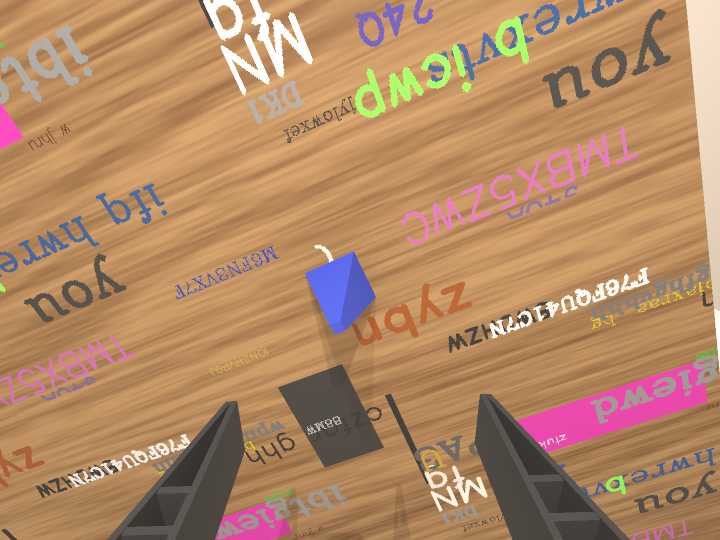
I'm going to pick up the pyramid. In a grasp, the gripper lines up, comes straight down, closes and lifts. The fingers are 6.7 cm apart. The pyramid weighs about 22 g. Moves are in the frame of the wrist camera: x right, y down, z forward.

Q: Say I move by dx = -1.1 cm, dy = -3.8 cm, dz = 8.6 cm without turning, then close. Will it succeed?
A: No

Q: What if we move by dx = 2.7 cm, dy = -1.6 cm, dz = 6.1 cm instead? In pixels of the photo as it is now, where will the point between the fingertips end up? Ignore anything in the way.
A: (420, 331)

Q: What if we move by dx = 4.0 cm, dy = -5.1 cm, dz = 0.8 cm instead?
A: (490, 246)

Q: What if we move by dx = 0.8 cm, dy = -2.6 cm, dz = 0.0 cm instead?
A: (387, 332)

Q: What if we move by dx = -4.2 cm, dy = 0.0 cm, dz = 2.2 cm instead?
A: (237, 395)

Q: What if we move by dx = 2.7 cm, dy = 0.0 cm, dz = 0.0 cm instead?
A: (454, 422)

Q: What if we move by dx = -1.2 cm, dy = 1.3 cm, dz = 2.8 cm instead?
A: (326, 426)

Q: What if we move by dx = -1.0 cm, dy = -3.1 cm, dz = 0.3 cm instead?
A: (325, 313)
